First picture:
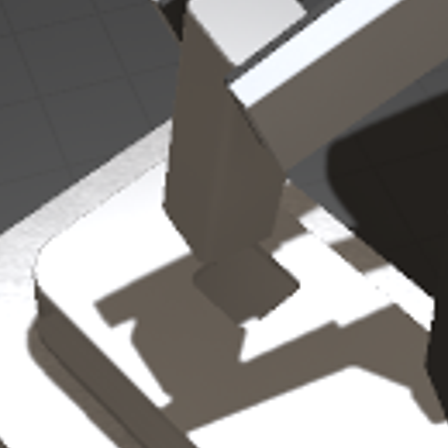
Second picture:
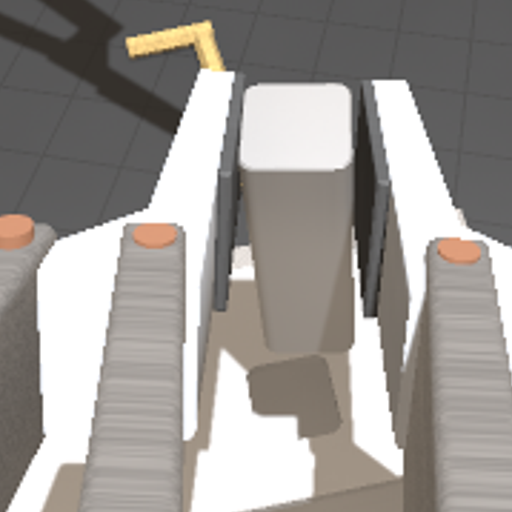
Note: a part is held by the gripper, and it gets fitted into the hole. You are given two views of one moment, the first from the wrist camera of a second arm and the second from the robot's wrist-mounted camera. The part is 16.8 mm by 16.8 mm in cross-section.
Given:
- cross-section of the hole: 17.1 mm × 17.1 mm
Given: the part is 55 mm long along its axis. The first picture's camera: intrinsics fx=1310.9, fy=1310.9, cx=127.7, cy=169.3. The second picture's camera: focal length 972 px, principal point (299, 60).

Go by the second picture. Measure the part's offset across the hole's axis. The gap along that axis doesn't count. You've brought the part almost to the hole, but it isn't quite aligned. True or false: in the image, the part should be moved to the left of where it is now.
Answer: True

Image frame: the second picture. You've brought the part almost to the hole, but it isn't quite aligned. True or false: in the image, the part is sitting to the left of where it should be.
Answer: False

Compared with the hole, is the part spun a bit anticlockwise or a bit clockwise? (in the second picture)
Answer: clockwise

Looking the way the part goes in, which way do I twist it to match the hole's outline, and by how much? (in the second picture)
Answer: Counterclockwise, 13°

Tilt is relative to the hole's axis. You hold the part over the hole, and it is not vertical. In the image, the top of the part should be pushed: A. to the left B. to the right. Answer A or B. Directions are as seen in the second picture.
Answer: B

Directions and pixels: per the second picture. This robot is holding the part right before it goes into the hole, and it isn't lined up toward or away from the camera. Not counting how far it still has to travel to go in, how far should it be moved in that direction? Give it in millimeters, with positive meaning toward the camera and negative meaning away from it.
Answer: +6.4 mm

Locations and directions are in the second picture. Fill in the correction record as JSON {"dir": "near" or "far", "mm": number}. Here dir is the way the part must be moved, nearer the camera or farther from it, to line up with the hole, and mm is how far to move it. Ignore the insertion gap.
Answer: {"dir": "near", "mm": 6.4}
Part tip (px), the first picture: (217, 218)
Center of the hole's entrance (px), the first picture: (245, 281)
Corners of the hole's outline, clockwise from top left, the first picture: (186, 278), (245, 233), (305, 285), (245, 333)
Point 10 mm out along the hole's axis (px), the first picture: (250, 254)
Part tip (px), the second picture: (309, 312)
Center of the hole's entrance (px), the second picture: (292, 398)
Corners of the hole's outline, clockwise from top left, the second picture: (244, 368), (325, 352), (344, 431), (258, 448)
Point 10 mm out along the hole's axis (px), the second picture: (292, 375)
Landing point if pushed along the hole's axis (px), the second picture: (310, 368)
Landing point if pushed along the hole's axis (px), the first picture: (209, 282)

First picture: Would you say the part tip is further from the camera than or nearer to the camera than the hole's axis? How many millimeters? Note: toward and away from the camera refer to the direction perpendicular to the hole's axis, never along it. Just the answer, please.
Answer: 1.5 mm nearer
